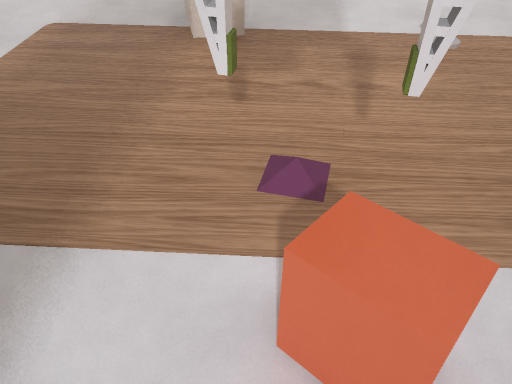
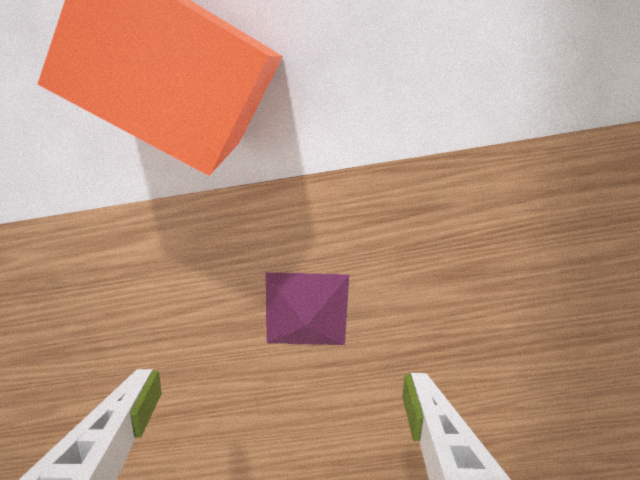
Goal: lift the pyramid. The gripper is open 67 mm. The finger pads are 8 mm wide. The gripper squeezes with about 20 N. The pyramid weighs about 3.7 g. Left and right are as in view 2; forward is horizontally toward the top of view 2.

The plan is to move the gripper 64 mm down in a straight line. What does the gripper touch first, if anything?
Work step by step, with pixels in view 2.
Path of the gripper's tip: [282, 383] to [293, 279]
Height above the table: 56 mm to -9 mm
After 57 mm, a finger hits the table at [204, 278].
Answer: The table
